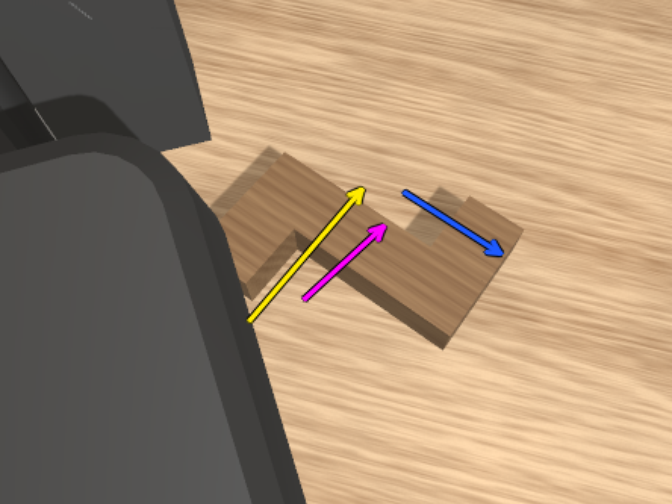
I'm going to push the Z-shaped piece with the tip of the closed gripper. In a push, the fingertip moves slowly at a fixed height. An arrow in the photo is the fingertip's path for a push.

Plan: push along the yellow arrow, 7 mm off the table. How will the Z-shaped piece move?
It slides, and turns clockwise by about 40° (seen from above).
